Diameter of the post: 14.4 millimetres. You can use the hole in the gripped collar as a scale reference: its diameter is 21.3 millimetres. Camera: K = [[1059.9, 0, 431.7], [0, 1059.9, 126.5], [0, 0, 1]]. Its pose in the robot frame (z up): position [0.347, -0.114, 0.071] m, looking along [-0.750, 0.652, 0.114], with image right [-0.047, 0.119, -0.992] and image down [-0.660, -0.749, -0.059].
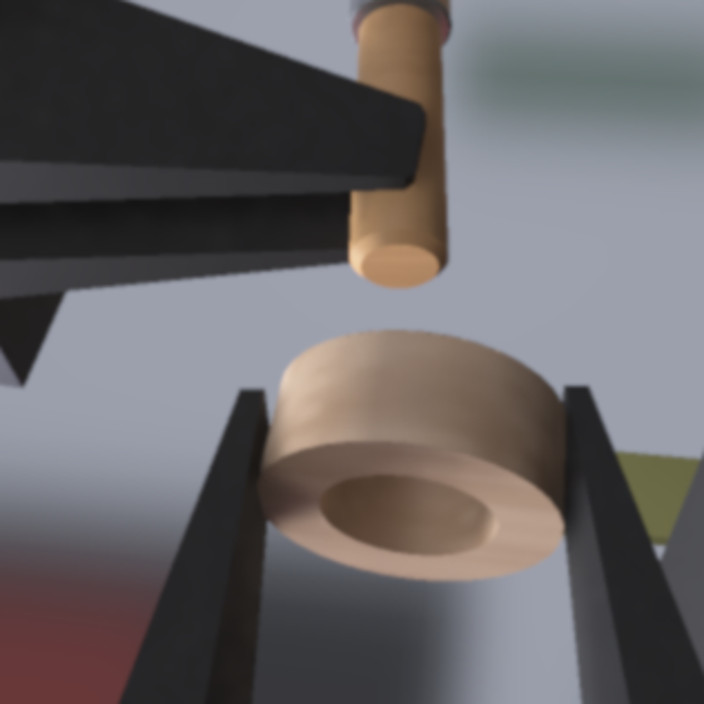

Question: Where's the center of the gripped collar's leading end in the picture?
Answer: (422, 410)

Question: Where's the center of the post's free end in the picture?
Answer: (399, 267)

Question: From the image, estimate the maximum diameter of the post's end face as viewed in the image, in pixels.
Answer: 78

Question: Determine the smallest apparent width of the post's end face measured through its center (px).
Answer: 44

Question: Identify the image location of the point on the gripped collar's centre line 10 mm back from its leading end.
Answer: (412, 483)

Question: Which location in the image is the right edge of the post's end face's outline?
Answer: (438, 267)

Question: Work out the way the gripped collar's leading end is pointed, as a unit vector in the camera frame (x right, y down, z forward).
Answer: [0.12, -0.71, 0.69]

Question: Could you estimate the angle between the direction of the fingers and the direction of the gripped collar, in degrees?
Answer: 11.2

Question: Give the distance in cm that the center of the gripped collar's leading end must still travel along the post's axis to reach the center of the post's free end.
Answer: 2.3 cm

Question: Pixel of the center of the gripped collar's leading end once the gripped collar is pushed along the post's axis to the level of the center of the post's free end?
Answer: (420, 259)

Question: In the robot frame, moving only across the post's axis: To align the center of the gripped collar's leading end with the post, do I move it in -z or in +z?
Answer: +z

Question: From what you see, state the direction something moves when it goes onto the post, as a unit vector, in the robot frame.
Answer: [0.00, 0.99, 0.14]

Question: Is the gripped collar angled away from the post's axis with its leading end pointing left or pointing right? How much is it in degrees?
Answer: 7.7° right

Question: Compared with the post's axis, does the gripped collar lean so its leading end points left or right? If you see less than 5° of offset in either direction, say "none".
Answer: Right

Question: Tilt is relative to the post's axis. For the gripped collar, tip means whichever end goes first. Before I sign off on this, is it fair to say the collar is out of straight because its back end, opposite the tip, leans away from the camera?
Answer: No

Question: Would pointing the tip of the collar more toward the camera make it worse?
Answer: No

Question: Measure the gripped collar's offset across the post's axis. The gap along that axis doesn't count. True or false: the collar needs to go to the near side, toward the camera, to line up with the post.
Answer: False

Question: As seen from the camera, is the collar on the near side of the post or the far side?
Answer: near
